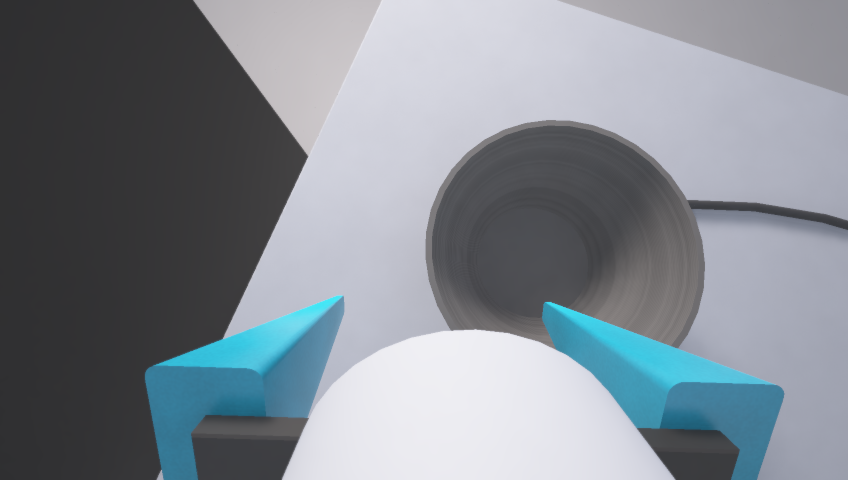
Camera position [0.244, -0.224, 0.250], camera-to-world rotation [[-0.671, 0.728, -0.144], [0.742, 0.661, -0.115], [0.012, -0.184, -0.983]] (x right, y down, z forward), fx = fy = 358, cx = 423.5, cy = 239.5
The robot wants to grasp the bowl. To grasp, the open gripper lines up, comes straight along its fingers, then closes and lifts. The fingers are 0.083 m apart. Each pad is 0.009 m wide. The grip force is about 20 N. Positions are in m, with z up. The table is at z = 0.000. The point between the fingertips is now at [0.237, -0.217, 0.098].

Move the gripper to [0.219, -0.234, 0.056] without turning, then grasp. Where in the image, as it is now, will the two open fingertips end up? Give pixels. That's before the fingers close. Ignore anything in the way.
[362, 258] and [513, 263]

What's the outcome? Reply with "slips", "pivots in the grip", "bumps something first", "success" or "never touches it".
pivots in the grip

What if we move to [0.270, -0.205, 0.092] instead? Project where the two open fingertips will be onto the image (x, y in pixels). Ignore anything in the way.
[312, 383] and [511, 389]

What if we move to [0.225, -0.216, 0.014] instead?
[385, 292] and [512, 296]

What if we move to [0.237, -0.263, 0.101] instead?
[264, 229] and [460, 236]

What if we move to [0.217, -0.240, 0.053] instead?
[357, 249] and [505, 254]
